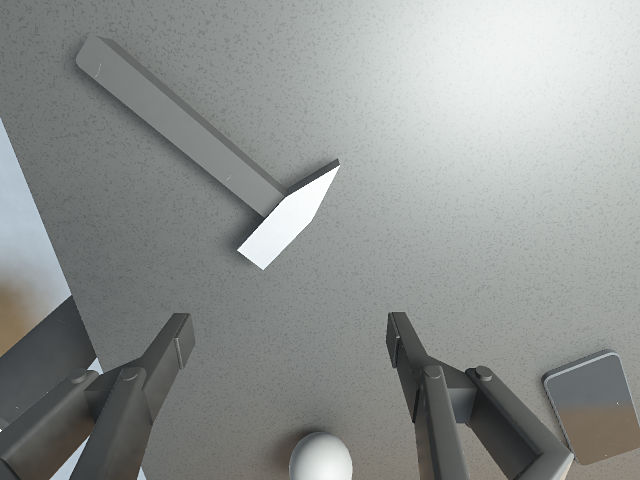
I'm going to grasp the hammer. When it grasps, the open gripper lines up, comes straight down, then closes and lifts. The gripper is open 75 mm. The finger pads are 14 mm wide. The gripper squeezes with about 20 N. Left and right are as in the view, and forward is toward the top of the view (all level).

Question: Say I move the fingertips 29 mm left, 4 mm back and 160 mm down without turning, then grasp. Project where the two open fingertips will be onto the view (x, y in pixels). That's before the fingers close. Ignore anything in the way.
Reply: (218, 206) and (313, 206)

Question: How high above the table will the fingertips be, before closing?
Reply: 12 mm

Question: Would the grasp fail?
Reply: Yes.
